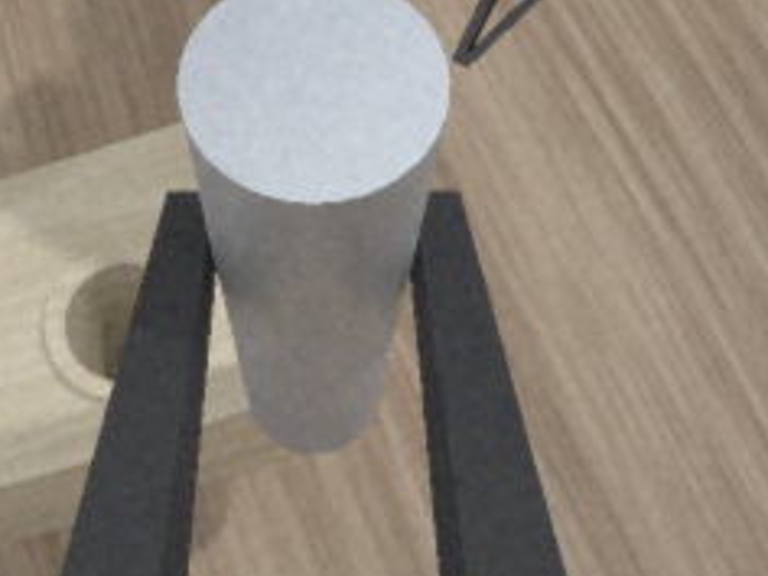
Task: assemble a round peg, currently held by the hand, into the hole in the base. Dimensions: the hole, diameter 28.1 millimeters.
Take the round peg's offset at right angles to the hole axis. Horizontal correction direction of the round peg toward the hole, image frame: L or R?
L

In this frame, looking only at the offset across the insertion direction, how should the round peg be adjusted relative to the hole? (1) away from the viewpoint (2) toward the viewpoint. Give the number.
1
